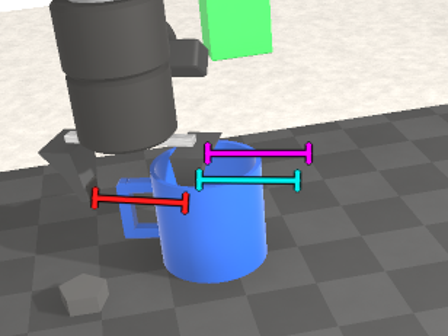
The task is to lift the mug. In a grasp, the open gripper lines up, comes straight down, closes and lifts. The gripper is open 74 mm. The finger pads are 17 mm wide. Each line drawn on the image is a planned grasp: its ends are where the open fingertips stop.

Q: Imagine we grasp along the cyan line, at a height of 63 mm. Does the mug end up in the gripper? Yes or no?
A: Yes
